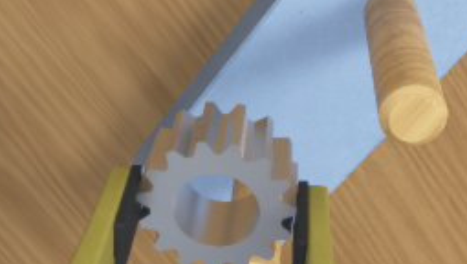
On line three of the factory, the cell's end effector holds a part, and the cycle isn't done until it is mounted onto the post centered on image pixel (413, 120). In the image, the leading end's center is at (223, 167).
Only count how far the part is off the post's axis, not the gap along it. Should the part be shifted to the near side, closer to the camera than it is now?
Yes

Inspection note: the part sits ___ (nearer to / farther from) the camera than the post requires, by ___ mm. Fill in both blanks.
Farther from, 7 mm

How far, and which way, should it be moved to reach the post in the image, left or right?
33 mm right

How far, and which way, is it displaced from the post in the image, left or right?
33 mm left
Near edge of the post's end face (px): (414, 98)
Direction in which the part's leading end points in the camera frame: [0.09, -0.54, 0.84]
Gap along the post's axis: 3 mm
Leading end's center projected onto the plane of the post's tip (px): (224, 157)
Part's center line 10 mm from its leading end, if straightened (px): (218, 198)
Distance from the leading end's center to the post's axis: 33 mm
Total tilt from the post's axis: 2°
